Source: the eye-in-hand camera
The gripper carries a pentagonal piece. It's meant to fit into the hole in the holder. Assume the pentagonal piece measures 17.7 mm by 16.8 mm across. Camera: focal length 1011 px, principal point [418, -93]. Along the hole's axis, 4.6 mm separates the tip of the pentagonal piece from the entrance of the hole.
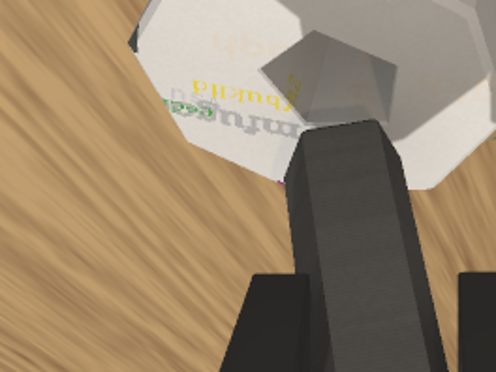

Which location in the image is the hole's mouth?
[332, 84]
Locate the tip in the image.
[340, 150]
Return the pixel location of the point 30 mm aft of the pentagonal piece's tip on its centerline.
[375, 347]
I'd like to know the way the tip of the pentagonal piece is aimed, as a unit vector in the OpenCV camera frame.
[-0.20, -0.66, 0.72]
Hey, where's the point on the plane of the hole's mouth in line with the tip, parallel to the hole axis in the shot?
[346, 126]
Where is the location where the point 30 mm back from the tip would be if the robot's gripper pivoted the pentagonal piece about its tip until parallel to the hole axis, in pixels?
[293, 343]
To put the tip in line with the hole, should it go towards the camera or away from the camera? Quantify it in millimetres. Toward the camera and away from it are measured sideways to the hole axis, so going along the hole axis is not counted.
Towards, 8.7 mm
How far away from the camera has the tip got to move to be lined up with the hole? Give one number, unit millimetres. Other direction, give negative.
-8.7
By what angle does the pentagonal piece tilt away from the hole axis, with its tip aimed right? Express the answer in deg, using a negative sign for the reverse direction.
-20
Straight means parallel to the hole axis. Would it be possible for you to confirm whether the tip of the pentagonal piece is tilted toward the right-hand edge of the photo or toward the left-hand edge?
It is tilted toward the left-hand edge.
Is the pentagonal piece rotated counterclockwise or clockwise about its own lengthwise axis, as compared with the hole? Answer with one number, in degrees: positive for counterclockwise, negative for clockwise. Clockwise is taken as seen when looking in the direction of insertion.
25
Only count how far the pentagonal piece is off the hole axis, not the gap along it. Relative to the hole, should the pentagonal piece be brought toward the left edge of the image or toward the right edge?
It should be brought toward the left edge.
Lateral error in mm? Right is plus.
3.7 mm
